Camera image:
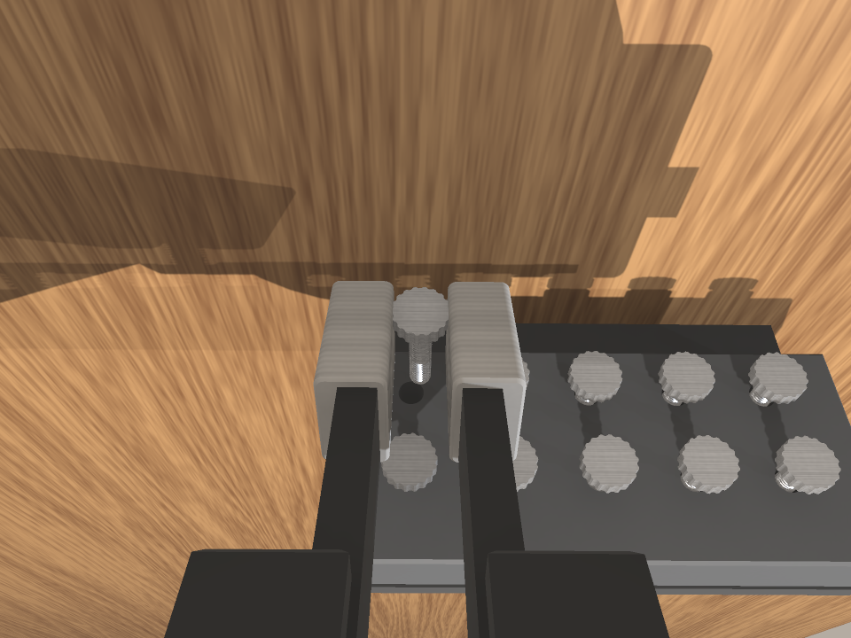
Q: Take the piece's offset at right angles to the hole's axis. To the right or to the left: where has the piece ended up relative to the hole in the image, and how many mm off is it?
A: To the right, 1.7 mm
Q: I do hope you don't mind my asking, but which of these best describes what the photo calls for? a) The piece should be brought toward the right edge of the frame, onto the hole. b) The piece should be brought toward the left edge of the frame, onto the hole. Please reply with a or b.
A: b
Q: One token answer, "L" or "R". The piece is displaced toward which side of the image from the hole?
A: R
